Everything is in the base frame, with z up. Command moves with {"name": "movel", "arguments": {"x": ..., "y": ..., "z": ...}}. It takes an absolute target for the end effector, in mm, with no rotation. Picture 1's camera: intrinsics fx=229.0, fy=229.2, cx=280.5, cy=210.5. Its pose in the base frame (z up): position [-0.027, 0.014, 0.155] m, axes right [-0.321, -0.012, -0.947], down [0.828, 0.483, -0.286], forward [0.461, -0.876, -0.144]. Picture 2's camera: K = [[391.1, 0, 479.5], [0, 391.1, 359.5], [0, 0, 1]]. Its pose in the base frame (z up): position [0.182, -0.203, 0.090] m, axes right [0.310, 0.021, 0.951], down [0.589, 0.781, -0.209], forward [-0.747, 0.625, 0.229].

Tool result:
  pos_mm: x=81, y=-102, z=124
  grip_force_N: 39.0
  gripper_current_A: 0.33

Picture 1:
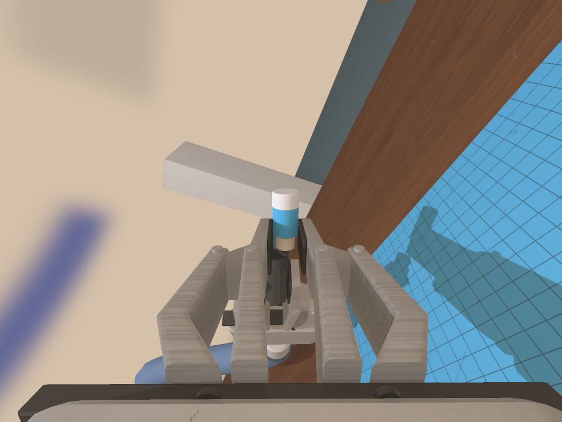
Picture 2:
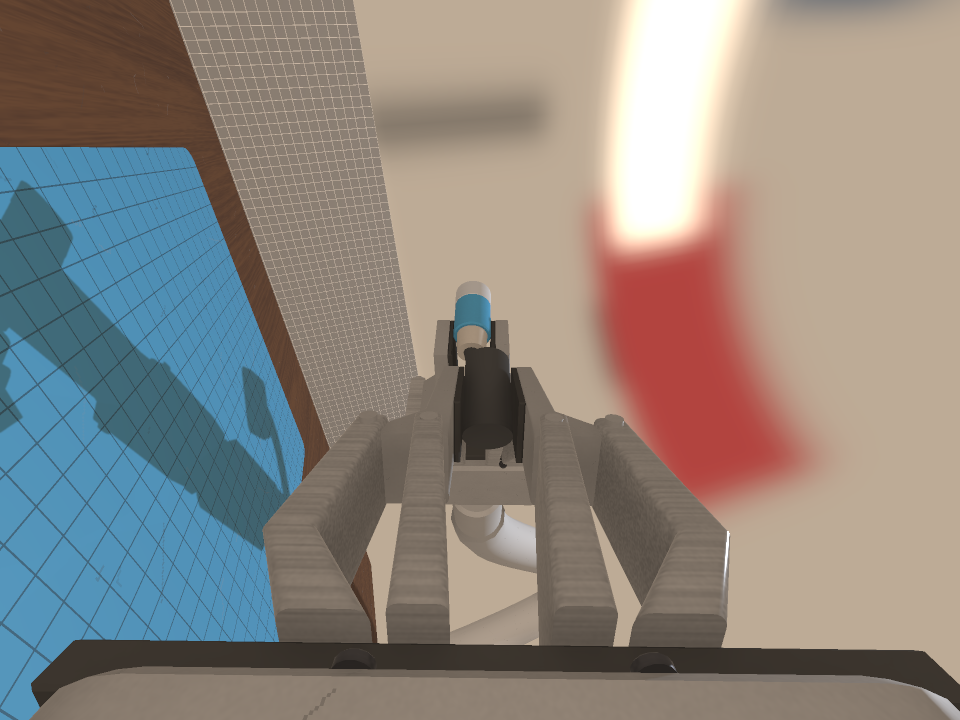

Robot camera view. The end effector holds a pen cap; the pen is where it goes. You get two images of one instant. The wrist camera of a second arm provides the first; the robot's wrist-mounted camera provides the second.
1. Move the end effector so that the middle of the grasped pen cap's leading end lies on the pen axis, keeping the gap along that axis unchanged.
{"name": "movel", "arguments": {"x": 79, "y": -100, "z": 118}}
